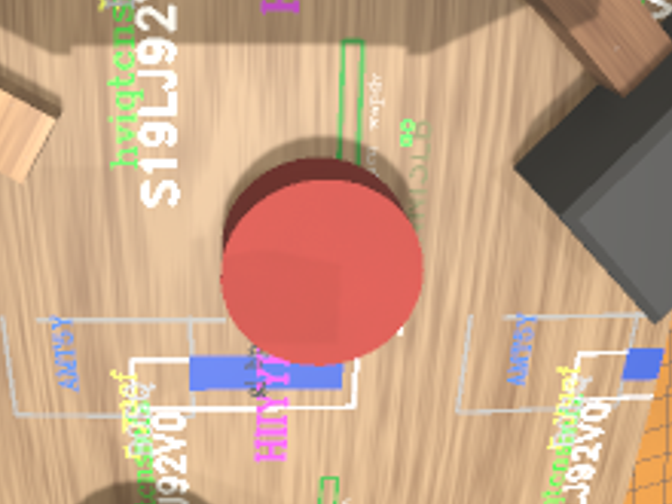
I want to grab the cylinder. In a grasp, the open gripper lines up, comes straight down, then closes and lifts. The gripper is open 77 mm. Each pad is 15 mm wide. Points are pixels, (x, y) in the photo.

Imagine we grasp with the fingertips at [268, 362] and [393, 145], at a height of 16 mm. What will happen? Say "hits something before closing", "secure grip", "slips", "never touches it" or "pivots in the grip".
secure grip
